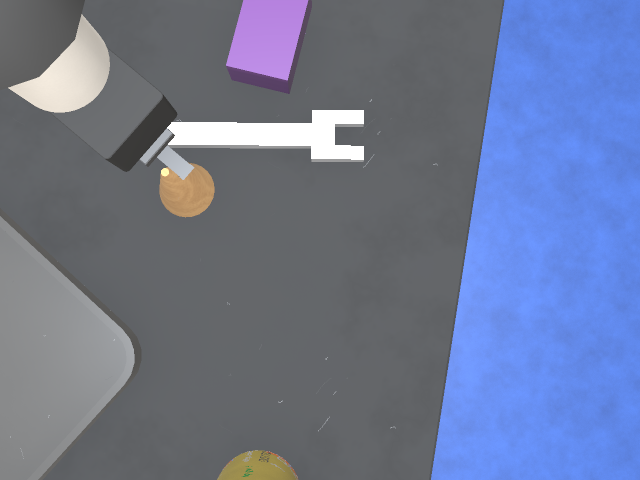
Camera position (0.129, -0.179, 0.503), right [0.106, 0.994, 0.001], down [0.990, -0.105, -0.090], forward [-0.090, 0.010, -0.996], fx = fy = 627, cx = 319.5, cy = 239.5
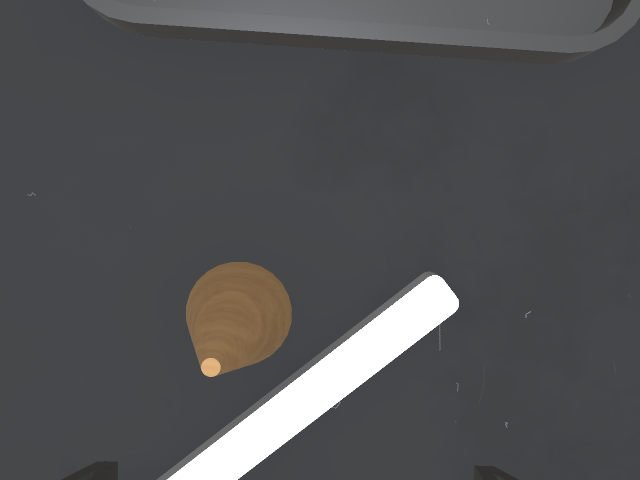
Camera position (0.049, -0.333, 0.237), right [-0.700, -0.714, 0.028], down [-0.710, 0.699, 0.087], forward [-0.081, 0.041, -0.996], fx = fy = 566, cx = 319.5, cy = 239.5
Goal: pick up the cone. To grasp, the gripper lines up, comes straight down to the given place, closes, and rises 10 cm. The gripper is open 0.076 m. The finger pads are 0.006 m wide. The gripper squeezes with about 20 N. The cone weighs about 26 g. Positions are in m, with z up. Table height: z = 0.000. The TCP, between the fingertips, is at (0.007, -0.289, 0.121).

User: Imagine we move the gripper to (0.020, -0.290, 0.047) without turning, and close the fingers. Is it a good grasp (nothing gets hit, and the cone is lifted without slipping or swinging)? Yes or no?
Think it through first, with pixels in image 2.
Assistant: Open fingertips: (160, 338) and (383, 342)
Their height above the table: 0.047 m
Way in: clear.
The fingers overlap it by 0.025 m from their tips.
Width at the pads: 0.019 m
Once gripped, the pads press on it about 15° from head-on.
Weight: about 26 g
Center of mass: (232, 325), 0.002 m horizontally from the middle of where it's gripped
The pads can hold that.
Answer: Yes

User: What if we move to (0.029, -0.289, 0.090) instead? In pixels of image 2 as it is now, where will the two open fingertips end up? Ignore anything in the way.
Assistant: (92, 358) and (381, 363)

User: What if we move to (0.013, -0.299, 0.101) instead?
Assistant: (152, 391) and (460, 396)

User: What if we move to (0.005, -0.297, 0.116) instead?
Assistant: (155, 442) and (497, 446)

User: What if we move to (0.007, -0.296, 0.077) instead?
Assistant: (183, 383) and (445, 387)

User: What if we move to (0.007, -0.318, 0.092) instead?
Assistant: (231, 343) and (520, 349)
